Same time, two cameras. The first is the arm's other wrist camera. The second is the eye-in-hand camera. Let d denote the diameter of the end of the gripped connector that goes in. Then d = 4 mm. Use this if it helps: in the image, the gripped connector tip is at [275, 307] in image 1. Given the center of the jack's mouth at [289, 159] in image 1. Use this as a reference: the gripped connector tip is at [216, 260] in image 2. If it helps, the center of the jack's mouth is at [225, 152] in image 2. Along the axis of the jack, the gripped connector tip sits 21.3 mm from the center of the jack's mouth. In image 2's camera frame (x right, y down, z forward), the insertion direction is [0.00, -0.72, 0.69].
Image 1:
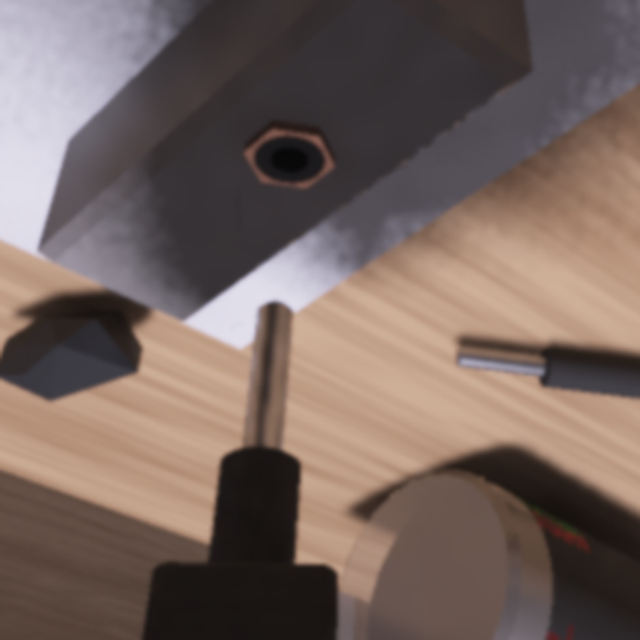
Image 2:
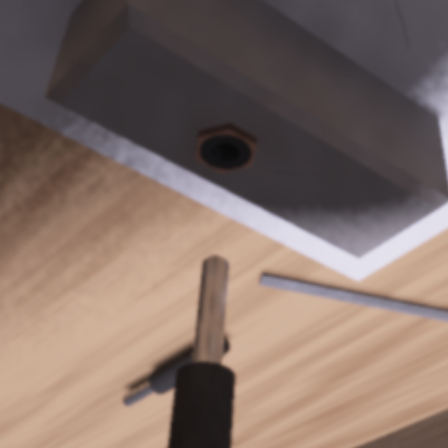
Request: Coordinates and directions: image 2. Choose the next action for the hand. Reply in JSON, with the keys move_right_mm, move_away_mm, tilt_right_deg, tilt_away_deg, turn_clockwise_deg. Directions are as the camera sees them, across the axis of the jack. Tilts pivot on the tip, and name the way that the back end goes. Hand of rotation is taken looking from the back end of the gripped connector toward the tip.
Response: {"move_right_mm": 0.0, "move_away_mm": 0.0, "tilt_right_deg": 0, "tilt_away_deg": 0, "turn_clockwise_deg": 0}
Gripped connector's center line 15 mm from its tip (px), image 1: [263, 436]
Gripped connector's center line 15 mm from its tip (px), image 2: [207, 354]
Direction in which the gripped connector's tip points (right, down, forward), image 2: [0.00, -0.72, 0.69]
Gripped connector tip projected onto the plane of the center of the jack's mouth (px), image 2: [225, 152]
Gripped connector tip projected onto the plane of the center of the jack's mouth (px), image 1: [289, 159]
